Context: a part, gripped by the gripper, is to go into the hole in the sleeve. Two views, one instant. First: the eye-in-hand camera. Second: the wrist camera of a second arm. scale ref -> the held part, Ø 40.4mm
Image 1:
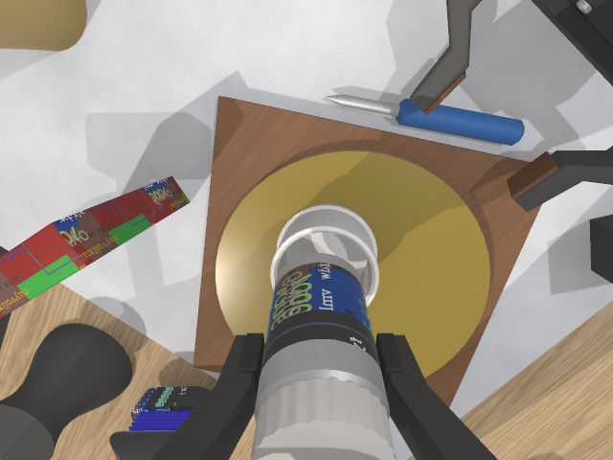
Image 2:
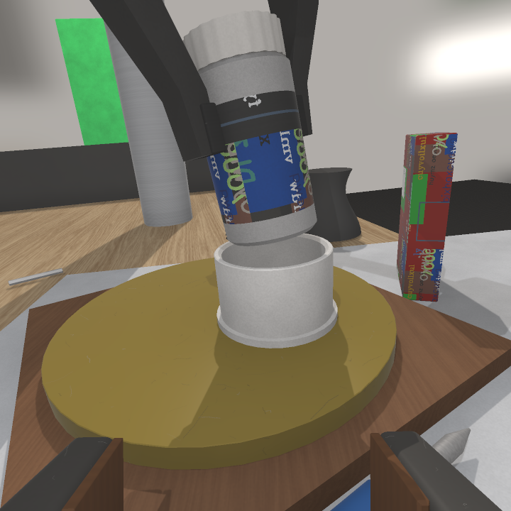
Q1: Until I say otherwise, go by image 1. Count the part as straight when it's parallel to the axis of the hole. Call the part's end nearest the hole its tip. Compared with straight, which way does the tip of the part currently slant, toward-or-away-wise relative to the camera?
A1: Toward the camera
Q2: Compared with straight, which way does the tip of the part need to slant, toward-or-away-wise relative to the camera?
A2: Away from the camera
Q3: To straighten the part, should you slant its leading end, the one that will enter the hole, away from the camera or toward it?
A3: away
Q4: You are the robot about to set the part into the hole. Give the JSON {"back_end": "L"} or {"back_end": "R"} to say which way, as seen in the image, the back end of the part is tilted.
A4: {"back_end": "R"}
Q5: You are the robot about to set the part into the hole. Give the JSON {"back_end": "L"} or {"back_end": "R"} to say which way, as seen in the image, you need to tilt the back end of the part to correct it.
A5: {"back_end": "L"}
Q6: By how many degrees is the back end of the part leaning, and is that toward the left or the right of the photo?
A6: 5°, toward the right.
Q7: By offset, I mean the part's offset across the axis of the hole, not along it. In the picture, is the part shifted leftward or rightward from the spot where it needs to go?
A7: It's shifted leftward.
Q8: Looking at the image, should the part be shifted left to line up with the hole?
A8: No
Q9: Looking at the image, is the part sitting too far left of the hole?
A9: Yes
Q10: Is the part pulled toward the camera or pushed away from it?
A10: pushed
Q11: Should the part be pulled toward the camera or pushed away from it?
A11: pulled
